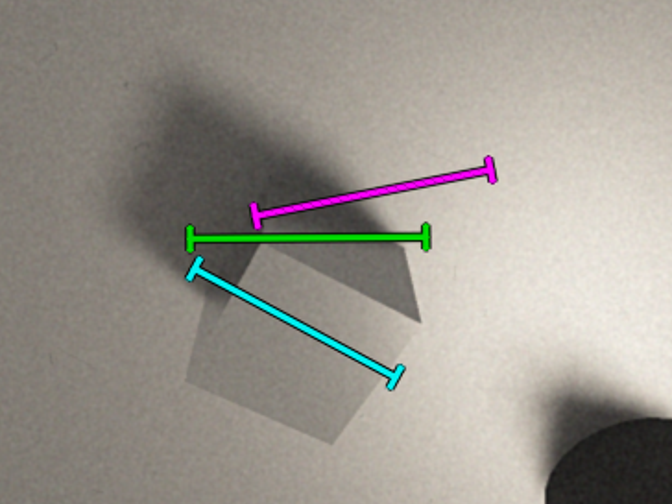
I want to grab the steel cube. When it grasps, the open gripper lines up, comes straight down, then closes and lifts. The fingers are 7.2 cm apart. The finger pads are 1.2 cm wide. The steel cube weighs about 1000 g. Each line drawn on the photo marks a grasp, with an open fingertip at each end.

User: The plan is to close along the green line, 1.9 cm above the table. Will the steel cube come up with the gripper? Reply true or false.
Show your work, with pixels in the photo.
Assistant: Open fingertips: (190, 238) and (425, 236)
Way in: clear.
The fingers overlap it by 3.2 cm from their tips.
They meet a corner or a slope.
That's too steep for friction to hold.
Answer: false
